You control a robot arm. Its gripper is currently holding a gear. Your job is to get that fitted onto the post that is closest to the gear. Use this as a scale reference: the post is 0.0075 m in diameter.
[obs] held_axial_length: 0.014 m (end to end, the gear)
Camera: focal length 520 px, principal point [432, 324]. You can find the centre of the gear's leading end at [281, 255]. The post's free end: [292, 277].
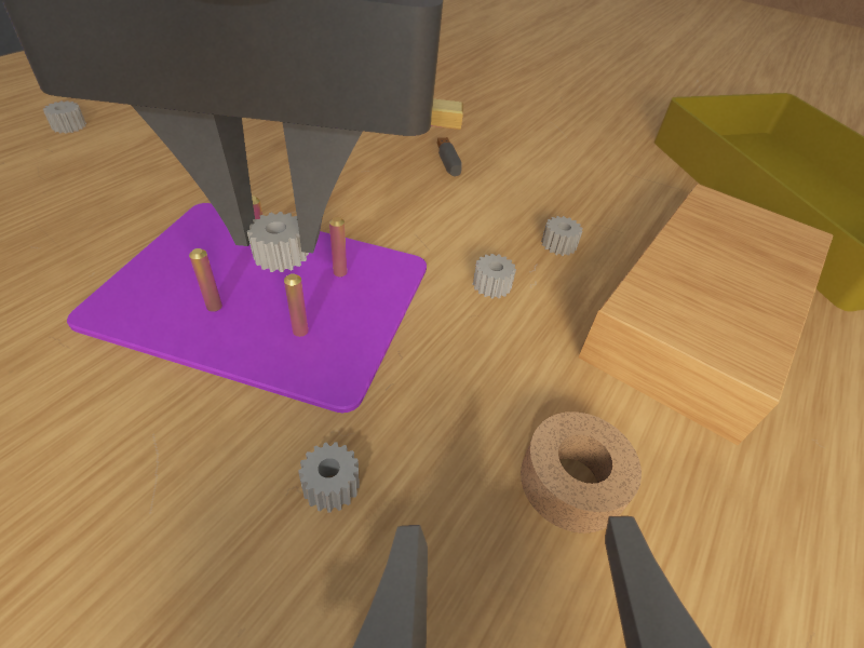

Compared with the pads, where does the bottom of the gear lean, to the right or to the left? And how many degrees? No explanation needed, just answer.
right, 3°
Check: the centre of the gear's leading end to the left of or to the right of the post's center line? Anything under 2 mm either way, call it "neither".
left
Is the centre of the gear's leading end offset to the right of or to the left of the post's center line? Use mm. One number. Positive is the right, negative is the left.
-3.0
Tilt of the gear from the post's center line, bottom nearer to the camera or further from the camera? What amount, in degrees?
0°
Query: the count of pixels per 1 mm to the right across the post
2.4
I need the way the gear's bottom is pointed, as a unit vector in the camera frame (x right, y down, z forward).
[-0.05, 0.69, 0.72]
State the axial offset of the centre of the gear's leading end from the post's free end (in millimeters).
12.7 mm
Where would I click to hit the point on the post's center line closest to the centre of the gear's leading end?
[288, 254]
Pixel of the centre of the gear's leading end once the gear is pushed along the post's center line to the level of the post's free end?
[285, 277]
